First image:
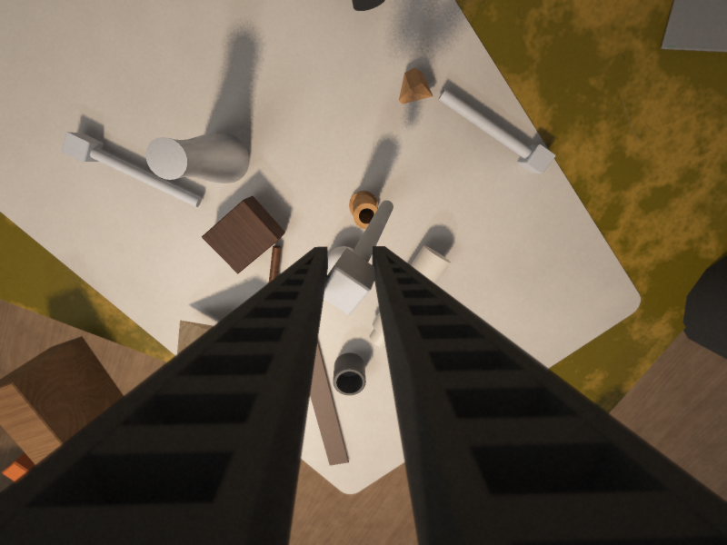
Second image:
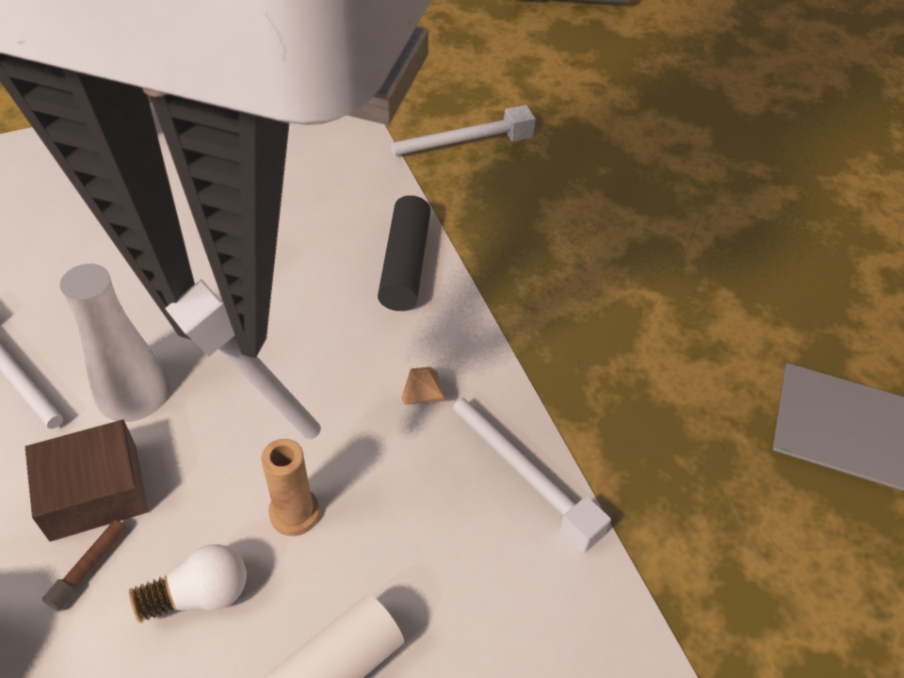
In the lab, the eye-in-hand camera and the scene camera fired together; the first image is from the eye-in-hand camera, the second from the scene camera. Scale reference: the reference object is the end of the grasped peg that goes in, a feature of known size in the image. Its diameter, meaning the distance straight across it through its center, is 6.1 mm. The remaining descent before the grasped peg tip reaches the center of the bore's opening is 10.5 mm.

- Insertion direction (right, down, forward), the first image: [-0.02, -0.31, 0.95]
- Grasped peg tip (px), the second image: [311, 430]
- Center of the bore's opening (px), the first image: [366, 216]
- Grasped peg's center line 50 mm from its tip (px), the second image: [234, 348]
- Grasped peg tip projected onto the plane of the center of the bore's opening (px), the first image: [384, 203]

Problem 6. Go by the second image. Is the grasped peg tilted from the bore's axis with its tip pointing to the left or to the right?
Right

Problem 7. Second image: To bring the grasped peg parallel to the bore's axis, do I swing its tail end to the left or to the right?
Right
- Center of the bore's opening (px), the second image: [282, 455]
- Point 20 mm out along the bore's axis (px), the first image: [369, 224]
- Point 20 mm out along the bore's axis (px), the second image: [274, 421]

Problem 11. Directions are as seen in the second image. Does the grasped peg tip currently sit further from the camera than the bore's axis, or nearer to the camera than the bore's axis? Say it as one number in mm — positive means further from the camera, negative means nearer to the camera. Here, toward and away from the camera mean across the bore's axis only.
0.5

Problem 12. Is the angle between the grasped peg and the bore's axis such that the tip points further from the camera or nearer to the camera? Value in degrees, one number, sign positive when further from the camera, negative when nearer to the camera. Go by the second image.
1

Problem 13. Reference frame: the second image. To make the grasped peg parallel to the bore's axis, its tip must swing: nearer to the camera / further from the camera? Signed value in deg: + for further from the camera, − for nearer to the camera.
-1
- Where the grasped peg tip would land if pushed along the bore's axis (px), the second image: [314, 447]
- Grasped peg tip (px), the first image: [386, 206]

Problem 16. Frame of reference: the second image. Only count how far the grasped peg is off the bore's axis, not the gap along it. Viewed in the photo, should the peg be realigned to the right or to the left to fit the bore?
Left
